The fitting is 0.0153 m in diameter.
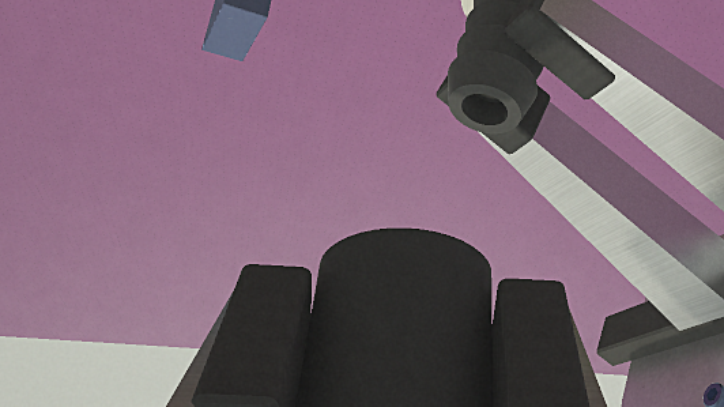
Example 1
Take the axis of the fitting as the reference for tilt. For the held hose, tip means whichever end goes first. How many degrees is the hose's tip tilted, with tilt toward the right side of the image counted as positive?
-13°
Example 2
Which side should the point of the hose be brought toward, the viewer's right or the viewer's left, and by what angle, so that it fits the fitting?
The viewer's right, 13°
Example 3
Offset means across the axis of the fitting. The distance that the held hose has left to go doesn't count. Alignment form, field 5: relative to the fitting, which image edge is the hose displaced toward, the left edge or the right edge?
Left edge
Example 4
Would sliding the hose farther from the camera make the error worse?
No
